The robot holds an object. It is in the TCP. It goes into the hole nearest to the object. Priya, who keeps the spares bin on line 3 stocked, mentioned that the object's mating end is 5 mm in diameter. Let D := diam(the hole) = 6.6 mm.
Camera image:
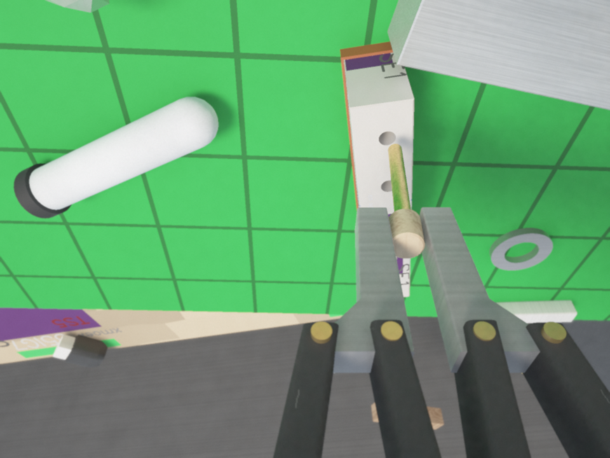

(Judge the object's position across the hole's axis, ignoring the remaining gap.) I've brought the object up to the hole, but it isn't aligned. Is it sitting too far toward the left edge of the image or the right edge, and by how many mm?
The right edge, 1.9 mm
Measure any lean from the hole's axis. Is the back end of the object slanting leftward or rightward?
It slants leftward.
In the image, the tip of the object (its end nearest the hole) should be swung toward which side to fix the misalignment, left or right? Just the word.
left
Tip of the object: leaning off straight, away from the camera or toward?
Away
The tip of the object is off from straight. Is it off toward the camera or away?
away
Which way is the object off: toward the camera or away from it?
Toward the camera, 1.4 mm.
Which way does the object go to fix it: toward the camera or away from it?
Away from the camera, 1.4 mm.
